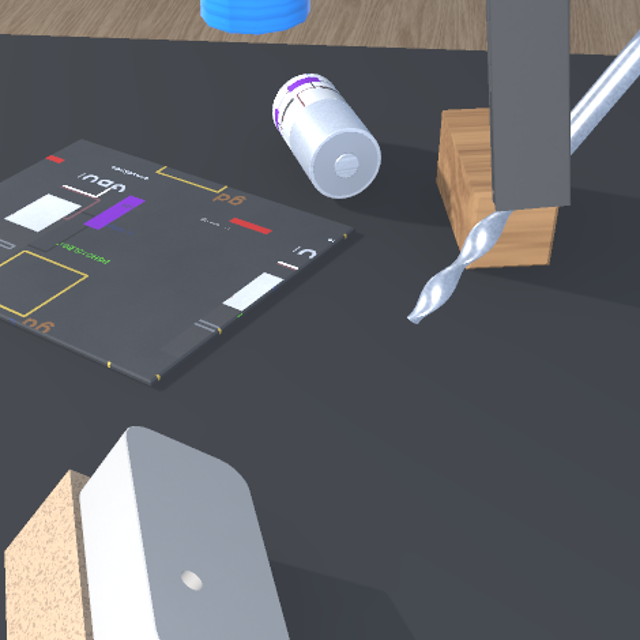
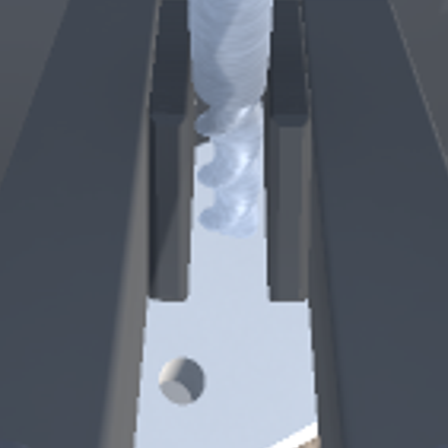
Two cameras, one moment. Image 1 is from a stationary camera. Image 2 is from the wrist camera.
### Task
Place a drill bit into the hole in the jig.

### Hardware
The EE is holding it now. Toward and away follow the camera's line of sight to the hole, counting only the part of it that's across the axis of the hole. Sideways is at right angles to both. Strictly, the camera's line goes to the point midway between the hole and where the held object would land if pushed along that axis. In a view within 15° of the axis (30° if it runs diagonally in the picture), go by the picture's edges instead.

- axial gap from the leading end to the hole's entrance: 68.1 mm
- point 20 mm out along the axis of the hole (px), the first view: (249, 512)
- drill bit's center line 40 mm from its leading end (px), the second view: (230, 36)
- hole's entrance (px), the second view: (182, 381)
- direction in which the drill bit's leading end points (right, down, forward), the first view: [-0.59, 0.71, 0.37]
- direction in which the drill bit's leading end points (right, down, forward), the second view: [0.00, 0.44, 0.90]
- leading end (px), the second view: (228, 222)

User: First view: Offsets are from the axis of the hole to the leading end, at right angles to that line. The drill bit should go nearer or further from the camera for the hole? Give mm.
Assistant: Nearer, 2.8 mm.

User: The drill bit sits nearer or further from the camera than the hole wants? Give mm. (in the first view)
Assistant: Further, 2.8 mm.
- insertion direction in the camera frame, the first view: [-0.56, 0.68, 0.47]
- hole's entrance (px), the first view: (191, 580)
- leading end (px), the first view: (412, 320)
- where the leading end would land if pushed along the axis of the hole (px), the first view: (196, 574)
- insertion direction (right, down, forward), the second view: [-0.11, 0.43, 0.90]
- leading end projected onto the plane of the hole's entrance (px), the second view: (157, 378)

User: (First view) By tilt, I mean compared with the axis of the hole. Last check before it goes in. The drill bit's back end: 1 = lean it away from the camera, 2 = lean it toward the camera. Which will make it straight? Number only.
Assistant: 2

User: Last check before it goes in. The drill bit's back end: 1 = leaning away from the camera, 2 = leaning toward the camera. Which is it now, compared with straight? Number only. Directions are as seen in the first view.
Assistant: 1
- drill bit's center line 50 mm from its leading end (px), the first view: (621, 73)
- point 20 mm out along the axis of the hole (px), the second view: (200, 346)
